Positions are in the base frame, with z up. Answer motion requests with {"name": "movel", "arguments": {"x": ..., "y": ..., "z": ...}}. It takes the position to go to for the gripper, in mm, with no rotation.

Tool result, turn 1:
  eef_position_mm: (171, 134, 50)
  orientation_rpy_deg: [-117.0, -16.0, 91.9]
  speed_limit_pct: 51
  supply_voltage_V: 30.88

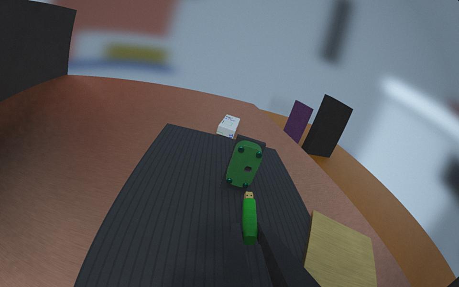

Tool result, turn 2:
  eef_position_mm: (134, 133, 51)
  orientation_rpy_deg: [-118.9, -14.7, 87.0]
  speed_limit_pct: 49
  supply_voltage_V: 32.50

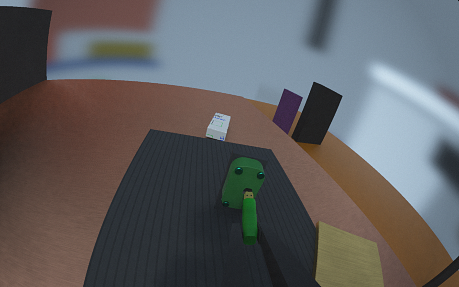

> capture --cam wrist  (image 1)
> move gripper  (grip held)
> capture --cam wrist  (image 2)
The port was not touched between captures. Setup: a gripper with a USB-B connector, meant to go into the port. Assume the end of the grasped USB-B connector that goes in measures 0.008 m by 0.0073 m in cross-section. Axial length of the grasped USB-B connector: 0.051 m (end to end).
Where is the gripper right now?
(134, 133, 51)
